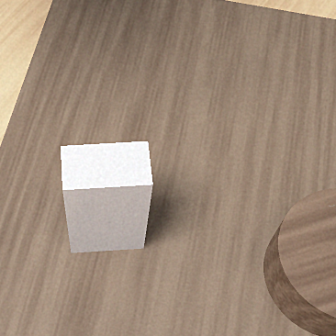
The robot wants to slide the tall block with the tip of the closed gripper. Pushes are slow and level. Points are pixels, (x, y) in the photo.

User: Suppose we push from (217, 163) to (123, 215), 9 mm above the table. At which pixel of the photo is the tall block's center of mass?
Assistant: (106, 202)

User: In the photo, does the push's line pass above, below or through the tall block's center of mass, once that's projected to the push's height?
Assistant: Through it

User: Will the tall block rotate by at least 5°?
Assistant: No
